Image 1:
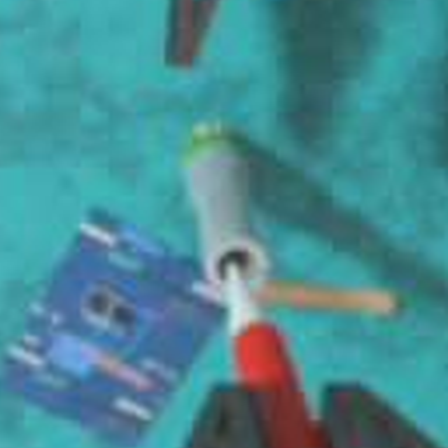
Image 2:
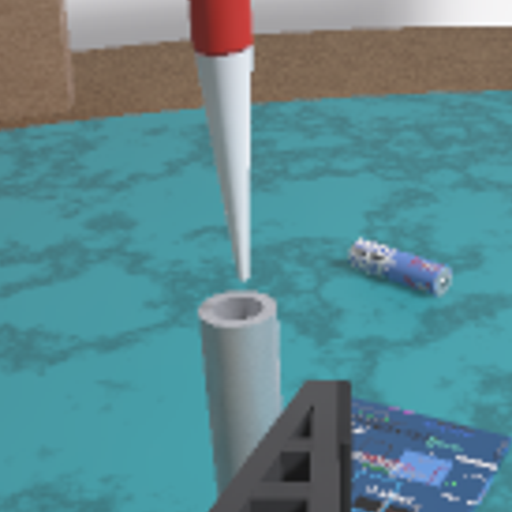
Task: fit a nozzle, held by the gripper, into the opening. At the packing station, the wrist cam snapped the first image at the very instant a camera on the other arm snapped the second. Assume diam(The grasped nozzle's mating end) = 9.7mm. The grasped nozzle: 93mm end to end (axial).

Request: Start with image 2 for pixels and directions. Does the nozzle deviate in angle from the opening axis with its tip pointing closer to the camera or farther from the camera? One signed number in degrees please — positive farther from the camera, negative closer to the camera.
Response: +5
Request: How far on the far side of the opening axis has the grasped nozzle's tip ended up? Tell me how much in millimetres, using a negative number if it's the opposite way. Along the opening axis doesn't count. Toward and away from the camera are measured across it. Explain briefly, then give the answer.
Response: Image 2: tip at [242, 278], opening at [237, 308]
Image 1: tip at [233, 268], opening at [236, 267]
Let g be the gap along the axis, d the offset away from image 2's camera, and s the offset to the right in image 2
s ≈ 1.4 mm
In image 2 it looks 5.6 mm out along the axis: 0.89 g + 0.45 d = 5.6
In image 1 it looks 0.1 mm out along the axis: 0.4 g + 0.9 d - 0.16 s = 0.1
Solving: g = 7.9 mm, d = -3.1 mm
So: -3.1
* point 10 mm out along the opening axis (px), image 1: [240, 284]
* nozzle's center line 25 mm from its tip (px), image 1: [245, 306]
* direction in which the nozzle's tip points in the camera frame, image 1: [0.00, -0.44, 0.90]
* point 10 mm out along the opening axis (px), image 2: [234, 261]
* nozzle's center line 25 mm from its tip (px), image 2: [231, 155]
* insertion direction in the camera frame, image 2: [0.02, 0.85, 0.53]
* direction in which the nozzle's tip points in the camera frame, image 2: [0.03, 0.80, 0.61]
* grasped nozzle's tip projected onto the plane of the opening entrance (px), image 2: [245, 315]
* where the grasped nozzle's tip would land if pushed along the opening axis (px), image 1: [230, 255]
